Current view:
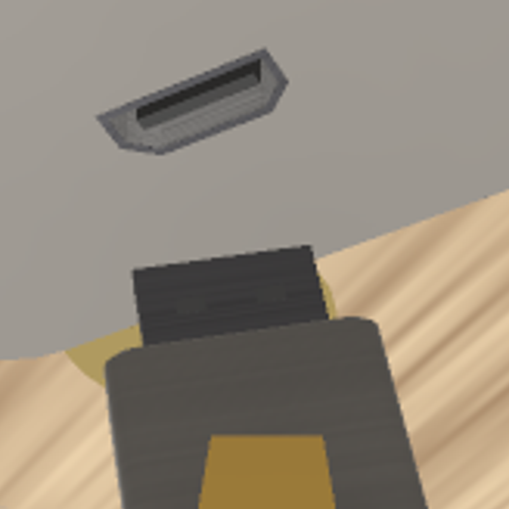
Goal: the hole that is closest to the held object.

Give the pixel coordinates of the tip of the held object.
(221, 272)

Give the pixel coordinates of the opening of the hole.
(198, 108)

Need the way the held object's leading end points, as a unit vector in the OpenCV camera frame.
[-0.18, -0.72, 0.67]

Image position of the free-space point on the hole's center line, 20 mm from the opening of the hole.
(196, 287)

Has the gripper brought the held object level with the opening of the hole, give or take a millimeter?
no

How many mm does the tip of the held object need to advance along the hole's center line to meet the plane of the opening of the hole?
16 mm

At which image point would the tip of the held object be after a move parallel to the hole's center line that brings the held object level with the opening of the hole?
(221, 131)

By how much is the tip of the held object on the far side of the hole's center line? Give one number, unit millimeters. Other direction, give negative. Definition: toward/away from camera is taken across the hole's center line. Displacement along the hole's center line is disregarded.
3

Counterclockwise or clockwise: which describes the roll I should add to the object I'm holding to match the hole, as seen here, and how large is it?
Counterclockwise, 27°.

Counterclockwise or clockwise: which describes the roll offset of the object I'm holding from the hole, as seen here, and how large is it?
Clockwise, 27°.

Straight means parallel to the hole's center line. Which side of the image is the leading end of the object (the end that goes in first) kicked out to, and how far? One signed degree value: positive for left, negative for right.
9°

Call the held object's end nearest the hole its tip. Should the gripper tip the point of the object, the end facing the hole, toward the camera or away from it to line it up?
Away from it
